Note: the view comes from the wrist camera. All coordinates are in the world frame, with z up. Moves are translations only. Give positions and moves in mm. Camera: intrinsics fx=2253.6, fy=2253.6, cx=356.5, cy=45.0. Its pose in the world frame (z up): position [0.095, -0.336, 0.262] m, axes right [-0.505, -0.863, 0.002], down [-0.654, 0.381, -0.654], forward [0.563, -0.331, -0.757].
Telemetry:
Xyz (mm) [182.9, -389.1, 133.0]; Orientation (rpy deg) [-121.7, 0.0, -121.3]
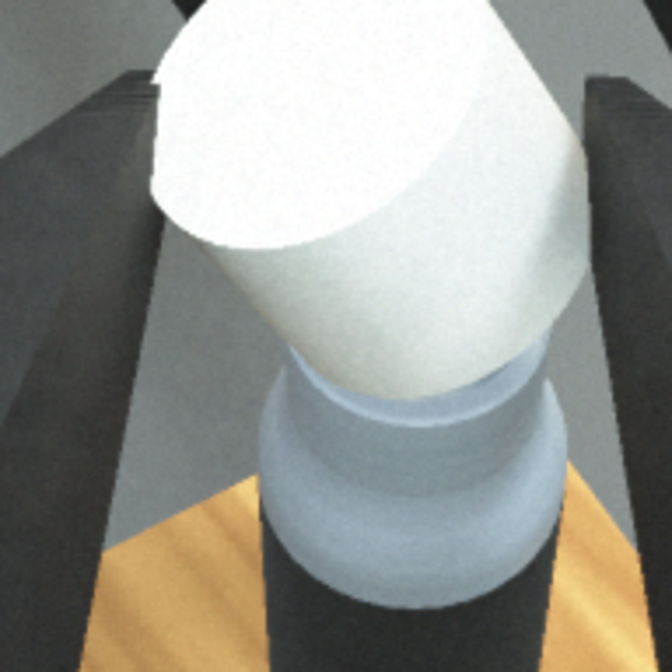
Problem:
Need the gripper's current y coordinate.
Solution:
-389.1 mm

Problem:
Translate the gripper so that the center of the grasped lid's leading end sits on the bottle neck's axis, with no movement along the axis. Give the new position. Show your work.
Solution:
Now at [182.9, -389.1, 133.0]
Move by [0.2, 1.3, 0.0]
x: 182.9 + 0.2 = 183.1
y: -389.1 + 1.3 = -387.8
z: 133.0 + 0.0 = 133.0
Answer: [183.1, -387.8, 133.0]

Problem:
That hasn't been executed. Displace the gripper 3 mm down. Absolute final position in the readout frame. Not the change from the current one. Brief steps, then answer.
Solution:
Now at [182.9, -389.1, 133.0]
Move by [0.0, 0.0, -3.0]
x: 182.9 + 0.0 = 182.9
y: -389.1 + 0.0 = -389.1
z: 133.0 - 3.0 = 130.0
Answer: [182.9, -389.1, 130.0]
